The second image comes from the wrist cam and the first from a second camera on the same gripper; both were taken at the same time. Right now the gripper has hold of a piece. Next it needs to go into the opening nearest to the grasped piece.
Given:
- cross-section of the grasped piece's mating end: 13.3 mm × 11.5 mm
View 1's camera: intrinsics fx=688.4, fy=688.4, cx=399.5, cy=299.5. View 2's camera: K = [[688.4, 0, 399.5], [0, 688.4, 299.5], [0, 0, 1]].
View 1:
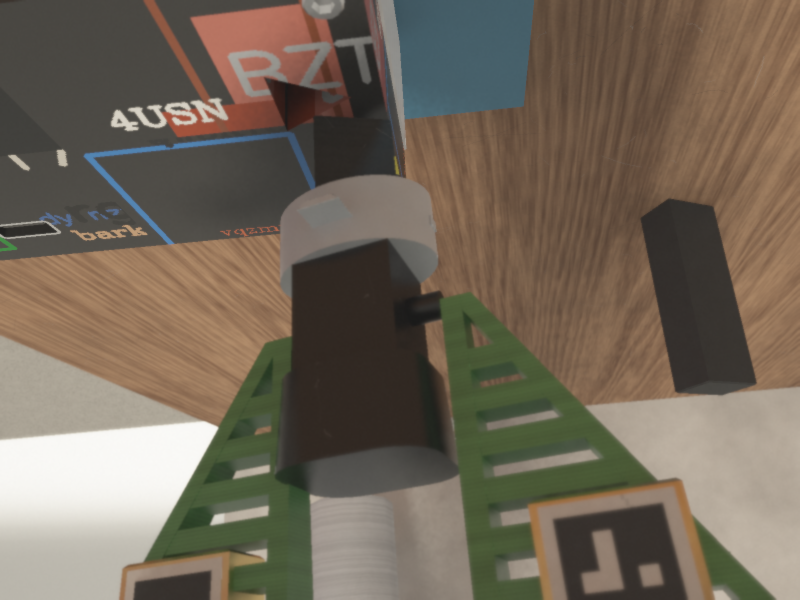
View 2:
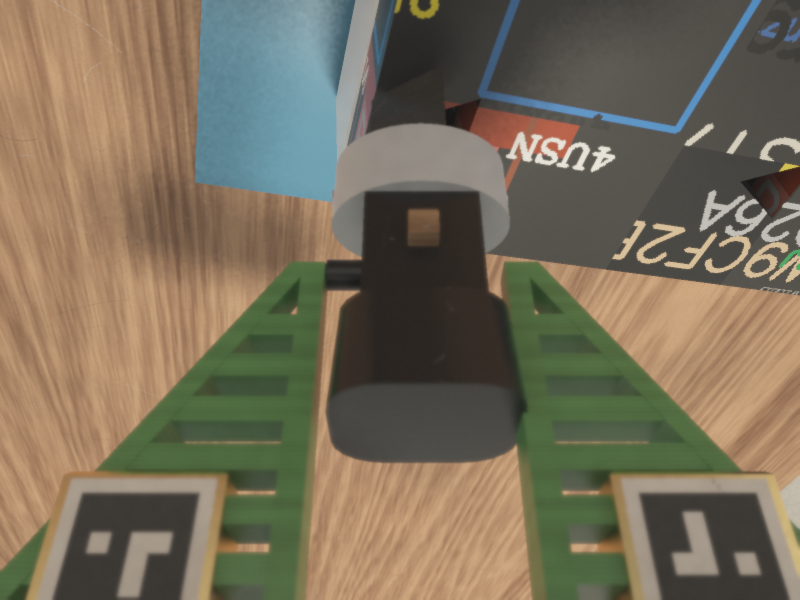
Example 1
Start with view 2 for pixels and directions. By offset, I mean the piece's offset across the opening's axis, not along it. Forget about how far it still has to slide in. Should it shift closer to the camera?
No
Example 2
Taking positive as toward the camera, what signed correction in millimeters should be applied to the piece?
-9.0 mm
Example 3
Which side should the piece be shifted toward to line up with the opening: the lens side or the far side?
the far side
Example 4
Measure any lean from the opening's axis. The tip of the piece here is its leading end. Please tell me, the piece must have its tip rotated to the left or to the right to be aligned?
To the left.
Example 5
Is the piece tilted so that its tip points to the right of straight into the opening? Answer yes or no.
yes
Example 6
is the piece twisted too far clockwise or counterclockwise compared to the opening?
counterclockwise
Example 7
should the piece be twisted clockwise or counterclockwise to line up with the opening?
clockwise
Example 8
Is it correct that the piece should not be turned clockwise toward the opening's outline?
No
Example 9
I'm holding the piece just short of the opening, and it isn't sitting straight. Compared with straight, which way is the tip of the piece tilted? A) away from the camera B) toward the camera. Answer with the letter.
B
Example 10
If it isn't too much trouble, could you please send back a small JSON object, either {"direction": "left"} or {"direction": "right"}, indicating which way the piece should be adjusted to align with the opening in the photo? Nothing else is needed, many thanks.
{"direction": "right"}
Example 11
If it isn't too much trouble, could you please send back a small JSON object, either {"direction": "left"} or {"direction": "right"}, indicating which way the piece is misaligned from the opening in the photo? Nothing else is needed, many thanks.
{"direction": "left"}
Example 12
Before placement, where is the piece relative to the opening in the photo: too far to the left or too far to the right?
It's too far to the left.
